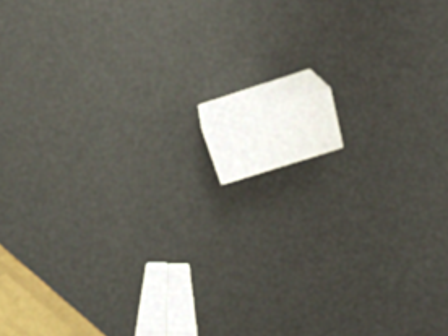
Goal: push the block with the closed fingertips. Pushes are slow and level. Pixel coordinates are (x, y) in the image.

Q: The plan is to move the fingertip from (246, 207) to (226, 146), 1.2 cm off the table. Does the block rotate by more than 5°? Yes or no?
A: Yes
